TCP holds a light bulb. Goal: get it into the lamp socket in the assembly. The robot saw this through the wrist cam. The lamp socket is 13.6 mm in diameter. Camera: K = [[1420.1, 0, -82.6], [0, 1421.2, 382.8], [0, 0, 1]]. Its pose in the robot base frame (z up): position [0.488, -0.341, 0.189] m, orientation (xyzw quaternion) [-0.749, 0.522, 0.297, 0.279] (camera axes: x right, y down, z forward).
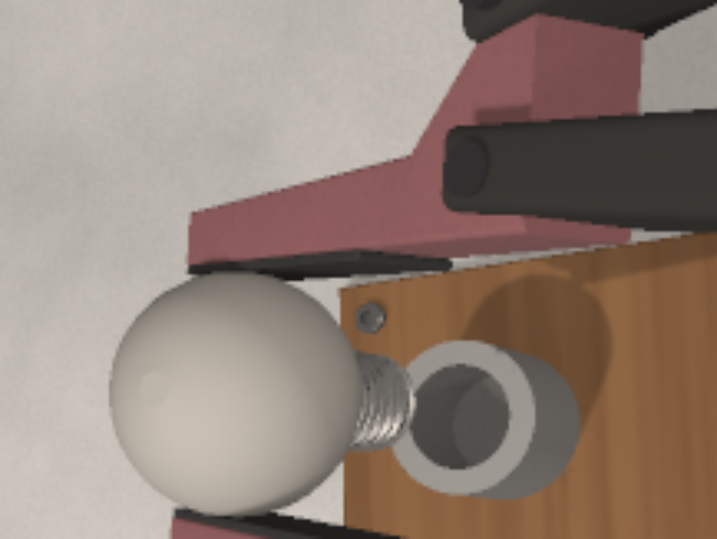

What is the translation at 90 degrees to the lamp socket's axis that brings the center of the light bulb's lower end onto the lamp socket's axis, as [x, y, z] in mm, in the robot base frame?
[0.3, -0.6, 0.0]

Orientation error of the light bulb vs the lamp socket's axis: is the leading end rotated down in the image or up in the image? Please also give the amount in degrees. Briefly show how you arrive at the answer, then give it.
Leading end at [373, 402]
30 mm back along its center line: [217, 393]
If it were straight, that would be at [224, 374]
The difference has a component of 19.9 px down in the image
At about 9.46 px/mm, that's 19.9 / 9.46 = 2.1 mm
Its back end leans asin(2.1 / 30) = 4° that way, so its leading end points up in the image
=> 4 degrees up

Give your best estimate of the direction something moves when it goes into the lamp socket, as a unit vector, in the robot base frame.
[0.00, 0.00, -1.00]

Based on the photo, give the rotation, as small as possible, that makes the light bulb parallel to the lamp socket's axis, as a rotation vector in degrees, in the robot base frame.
[0, 4, 0]

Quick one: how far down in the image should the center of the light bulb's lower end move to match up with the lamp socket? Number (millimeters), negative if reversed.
-0.2

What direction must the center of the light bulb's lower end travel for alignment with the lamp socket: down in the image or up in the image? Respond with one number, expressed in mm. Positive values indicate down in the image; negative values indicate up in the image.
-0.2

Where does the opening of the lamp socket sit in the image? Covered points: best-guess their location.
[458, 416]

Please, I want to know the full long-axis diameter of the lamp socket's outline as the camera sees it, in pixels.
106

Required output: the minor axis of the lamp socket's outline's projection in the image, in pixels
99

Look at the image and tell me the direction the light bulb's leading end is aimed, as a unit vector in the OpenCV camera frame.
[0.76, 0.04, 0.65]

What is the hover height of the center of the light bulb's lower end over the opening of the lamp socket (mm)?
19.7

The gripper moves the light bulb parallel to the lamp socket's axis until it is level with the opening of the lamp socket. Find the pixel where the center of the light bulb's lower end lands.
[452, 417]
